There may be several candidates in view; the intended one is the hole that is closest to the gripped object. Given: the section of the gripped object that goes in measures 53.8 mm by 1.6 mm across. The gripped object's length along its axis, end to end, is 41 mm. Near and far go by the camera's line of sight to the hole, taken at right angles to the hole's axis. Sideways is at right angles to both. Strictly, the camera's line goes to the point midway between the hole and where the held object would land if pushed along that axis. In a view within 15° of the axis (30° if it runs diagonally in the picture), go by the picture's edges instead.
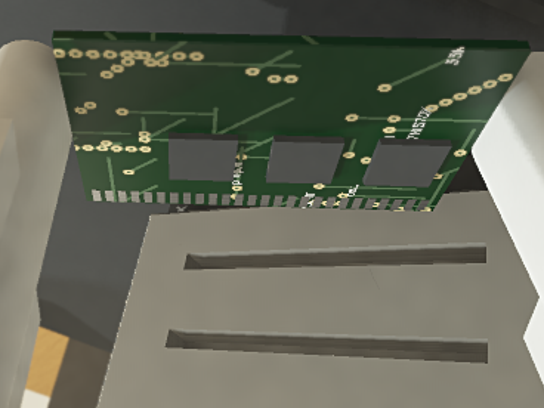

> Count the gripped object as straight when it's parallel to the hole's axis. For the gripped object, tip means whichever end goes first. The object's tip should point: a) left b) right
b
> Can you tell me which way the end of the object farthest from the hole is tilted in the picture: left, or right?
Right
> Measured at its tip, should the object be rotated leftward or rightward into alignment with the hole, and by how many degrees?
Rightward, 22°
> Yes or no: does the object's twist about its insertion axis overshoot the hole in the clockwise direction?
No
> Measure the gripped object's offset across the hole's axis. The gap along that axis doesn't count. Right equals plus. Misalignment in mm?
-1 mm
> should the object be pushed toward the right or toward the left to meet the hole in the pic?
toward the right
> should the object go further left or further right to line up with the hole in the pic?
further right
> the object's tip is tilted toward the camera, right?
no
